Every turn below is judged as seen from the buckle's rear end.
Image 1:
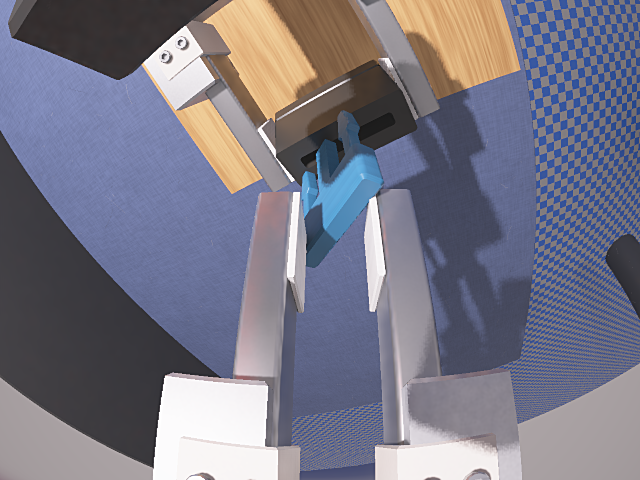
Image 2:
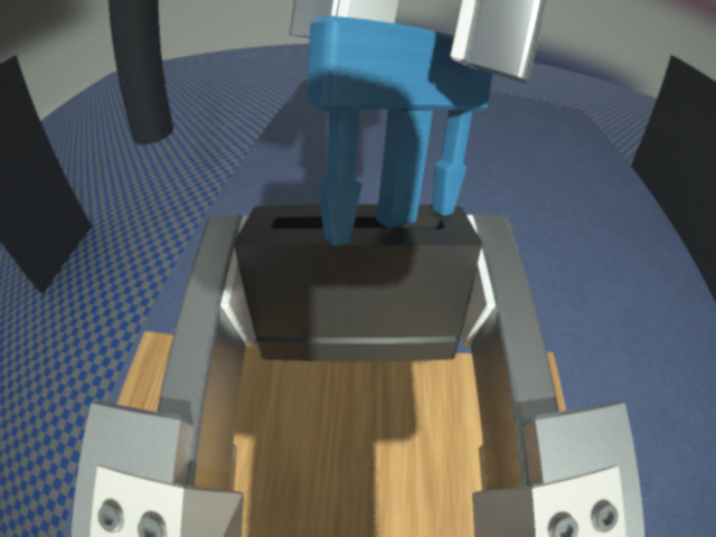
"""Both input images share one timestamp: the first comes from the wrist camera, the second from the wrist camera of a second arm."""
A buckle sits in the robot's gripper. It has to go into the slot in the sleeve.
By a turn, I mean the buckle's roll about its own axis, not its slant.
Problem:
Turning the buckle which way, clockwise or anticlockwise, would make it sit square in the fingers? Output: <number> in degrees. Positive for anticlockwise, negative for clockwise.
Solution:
29
